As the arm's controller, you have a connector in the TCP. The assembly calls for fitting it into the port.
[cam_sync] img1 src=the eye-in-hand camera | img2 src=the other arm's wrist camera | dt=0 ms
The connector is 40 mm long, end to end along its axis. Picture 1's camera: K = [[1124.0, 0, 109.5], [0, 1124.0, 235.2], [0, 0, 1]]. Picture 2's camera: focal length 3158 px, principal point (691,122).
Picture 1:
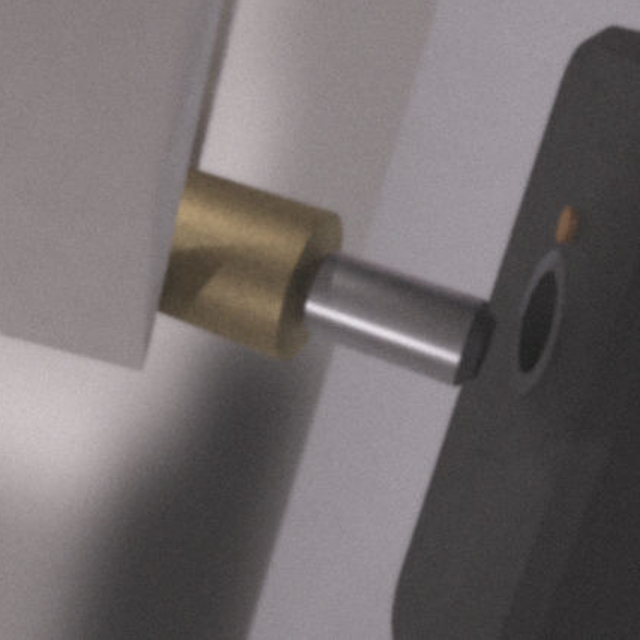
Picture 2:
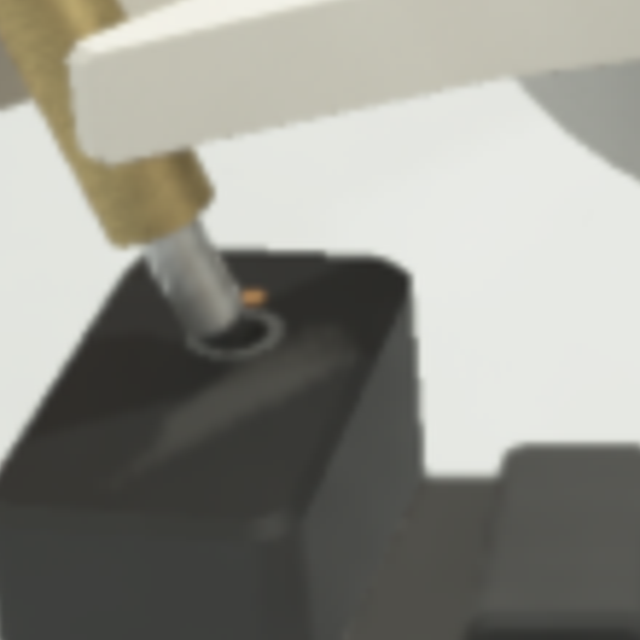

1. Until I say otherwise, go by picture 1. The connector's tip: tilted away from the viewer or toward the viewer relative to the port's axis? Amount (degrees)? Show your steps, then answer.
If it were straight, the connector would be seen about 77° from end-on
It's seen about 97° from end-on
Its rear end leans 97 - 77 = 20° away from the viewer, so its tip points toward the viewer
Final answer: toward, 20 deg
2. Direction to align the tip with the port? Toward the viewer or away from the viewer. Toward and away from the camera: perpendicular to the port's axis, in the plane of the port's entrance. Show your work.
Picture 1: tip at (484,348), port at (537,322)
Picture 2: tip at (218,324), port at (234,333)
Let g be the gap along the axis, d the offset away from picture 1's camera, and s the offset downward in picture 1
s ≈ 2.2 mm
In picture 1 it looks 2.4 mm out along the axis: 0.97 g + 0.26 d = 2.4
In picture 2 it looks -1.2 mm across the axis (right is positive): -1.0 d - 0.02 s = -1.2
Solving: g = 2.2 mm, d = 1.2 mm
Final answer: toward
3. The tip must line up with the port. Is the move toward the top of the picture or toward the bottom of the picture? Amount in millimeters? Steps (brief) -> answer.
Tip at (484,348), port at (537,322)
Gap along the axis ≈ 2.2 mm
Pushed straight in, it lands at (522,358)
Its miss has a component of 38.3 px toward the bottom of the picture
Scale that way ≈ 17.33 px/mm
Offset = 38.3 / 17.33 = 2.2 mm
Final answer: up, 2.2 mm
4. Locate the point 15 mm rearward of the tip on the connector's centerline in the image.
(253,267)
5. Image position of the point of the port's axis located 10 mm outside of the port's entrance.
(364,279)
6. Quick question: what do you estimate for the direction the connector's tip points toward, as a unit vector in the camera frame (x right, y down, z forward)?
[0.85, 0.30, -0.44]
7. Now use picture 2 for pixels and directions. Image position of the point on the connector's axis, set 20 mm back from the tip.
(114,124)
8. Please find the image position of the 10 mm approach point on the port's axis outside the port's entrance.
(224,230)
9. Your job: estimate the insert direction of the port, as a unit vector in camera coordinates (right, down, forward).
[0.02, 0.90, 0.44]
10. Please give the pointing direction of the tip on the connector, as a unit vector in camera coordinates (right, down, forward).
[0.37, 0.85, 0.37]
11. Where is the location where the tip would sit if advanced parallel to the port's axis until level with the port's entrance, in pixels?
(221,347)
